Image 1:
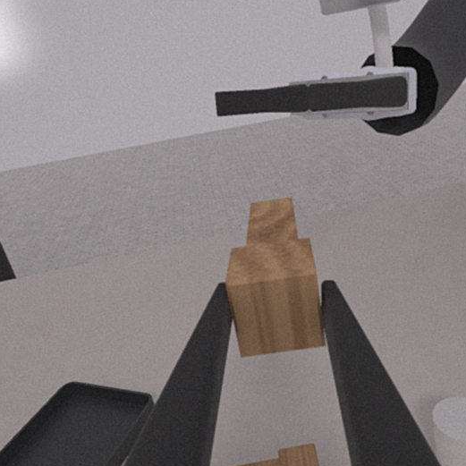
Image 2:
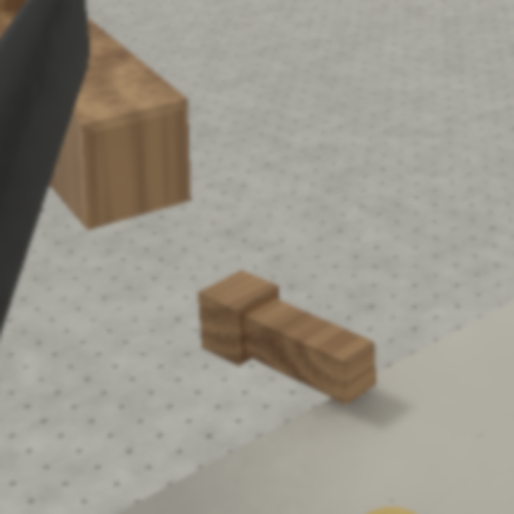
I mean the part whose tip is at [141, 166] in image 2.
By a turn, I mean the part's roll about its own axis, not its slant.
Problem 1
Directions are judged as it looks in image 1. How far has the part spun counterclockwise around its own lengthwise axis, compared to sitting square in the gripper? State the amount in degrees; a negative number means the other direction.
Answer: 7
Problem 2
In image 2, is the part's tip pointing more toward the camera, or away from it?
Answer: Toward
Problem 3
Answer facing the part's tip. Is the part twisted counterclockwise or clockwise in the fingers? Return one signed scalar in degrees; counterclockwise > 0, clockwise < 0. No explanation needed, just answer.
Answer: -7
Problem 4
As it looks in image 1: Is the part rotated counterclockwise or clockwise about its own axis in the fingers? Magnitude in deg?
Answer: Counterclockwise, 7°
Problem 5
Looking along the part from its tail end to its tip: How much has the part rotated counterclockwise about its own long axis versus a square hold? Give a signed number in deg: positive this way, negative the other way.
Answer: 7
